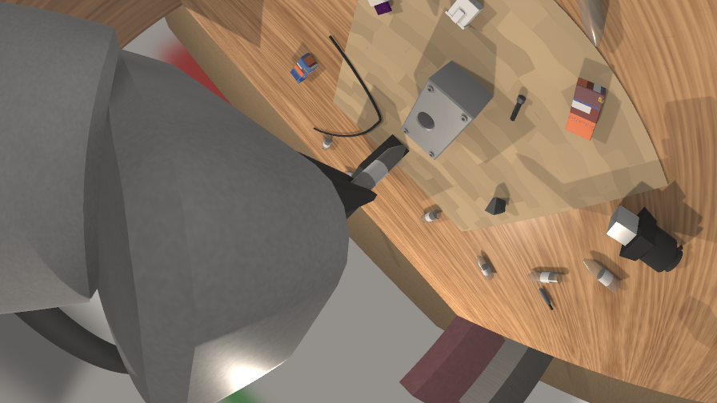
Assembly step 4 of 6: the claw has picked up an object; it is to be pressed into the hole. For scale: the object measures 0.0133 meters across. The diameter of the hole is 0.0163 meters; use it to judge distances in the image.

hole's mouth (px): (425, 121)
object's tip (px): (404, 146)
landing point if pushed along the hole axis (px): (425, 125)
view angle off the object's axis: 55.5°
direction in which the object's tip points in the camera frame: [0.69, -0.65, 0.33]
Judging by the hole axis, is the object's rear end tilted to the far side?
no
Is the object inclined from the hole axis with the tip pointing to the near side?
no
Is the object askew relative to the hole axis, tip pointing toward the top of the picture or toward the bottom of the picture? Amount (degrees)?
down, 1.6°
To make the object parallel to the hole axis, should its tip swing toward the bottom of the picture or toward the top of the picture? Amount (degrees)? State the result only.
up, 1.6°
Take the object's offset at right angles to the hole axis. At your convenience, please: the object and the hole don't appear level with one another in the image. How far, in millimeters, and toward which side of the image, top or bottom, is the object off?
Toward the bottom, 3 mm
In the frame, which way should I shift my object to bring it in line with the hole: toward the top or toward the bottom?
top
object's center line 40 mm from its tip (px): (368, 179)
